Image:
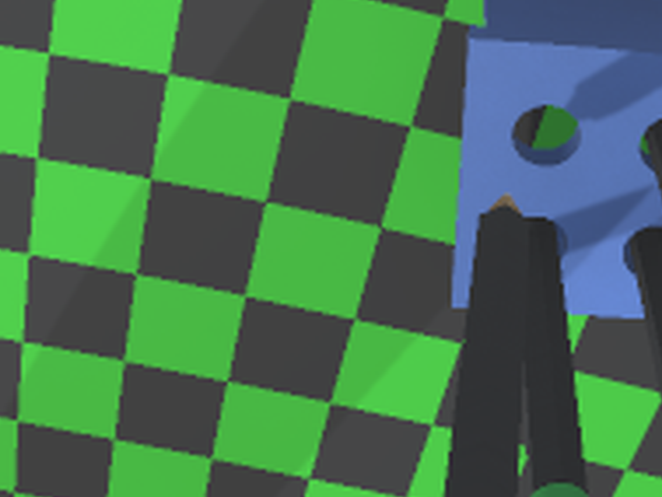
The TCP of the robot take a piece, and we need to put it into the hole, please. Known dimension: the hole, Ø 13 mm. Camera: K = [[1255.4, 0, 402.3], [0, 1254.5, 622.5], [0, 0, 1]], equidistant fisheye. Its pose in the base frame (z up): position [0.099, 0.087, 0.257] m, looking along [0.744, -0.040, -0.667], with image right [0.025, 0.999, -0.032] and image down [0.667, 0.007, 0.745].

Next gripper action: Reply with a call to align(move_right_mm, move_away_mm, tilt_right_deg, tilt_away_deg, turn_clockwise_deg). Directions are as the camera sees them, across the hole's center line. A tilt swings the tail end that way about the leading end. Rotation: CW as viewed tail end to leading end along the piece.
align(8.3, -0.5, 3, 6, 0)

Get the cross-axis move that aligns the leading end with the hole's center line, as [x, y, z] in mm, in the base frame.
[-1.6, 8.2, 0.0]

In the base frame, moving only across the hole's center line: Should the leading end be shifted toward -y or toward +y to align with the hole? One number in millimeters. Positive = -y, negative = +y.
-8.2

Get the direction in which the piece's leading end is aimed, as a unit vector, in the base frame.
[0.09, 0.07, -0.99]

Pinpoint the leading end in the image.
(506, 194)

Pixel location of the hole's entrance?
(546, 136)

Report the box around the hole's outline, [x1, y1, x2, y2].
[511, 105, 581, 166]

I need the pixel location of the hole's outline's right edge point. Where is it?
(581, 133)

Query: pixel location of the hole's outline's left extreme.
(512, 139)

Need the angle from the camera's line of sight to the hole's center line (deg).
26

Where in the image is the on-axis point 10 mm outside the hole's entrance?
(549, 159)

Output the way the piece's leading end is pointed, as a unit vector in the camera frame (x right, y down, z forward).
[0.10, -0.68, 0.73]

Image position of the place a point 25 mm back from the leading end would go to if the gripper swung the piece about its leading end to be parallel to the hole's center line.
(511, 269)

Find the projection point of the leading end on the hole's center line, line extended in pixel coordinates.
(553, 187)

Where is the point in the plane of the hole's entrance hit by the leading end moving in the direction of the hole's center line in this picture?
(502, 142)
